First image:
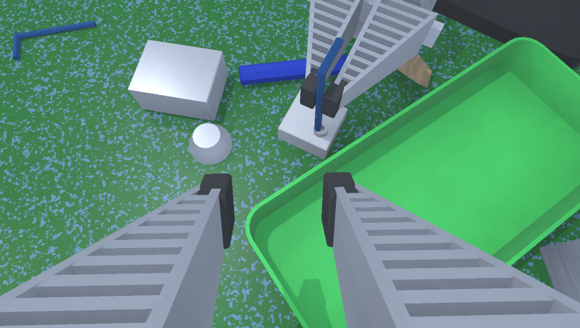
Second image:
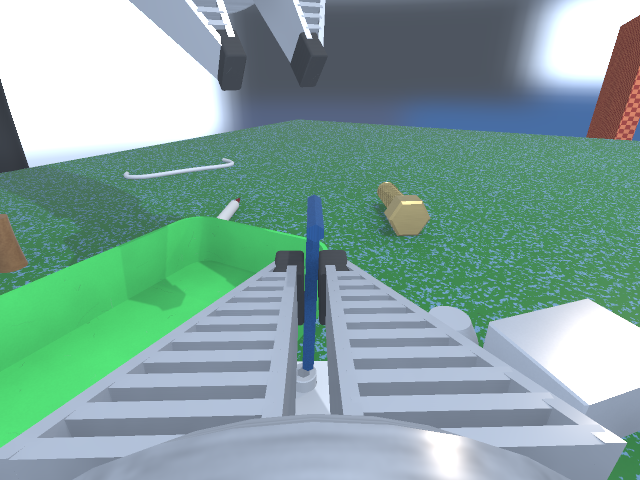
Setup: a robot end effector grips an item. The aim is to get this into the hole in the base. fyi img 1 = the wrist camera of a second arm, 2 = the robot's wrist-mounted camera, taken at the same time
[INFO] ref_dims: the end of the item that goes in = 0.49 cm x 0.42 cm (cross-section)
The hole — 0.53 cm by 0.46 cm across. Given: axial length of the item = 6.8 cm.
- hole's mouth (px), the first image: [321, 127]
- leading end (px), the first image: [317, 129]
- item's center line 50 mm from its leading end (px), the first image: [320, 88]
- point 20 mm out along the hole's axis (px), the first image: [323, 113]
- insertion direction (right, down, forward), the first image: [0.01, 0.36, 0.93]
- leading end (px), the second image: [307, 367]
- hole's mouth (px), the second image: [303, 371]
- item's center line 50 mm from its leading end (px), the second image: [312, 249]
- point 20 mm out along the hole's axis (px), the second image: [302, 329]
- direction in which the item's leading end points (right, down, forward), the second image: [-0.04, 0.91, 0.41]
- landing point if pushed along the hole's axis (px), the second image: [307, 367]
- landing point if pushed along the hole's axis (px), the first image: [317, 129]

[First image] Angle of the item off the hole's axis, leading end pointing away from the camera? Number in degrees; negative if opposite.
0.0

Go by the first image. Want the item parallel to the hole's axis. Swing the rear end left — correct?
no

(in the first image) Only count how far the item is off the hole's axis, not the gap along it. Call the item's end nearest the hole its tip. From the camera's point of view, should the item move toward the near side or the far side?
Toward the far side.
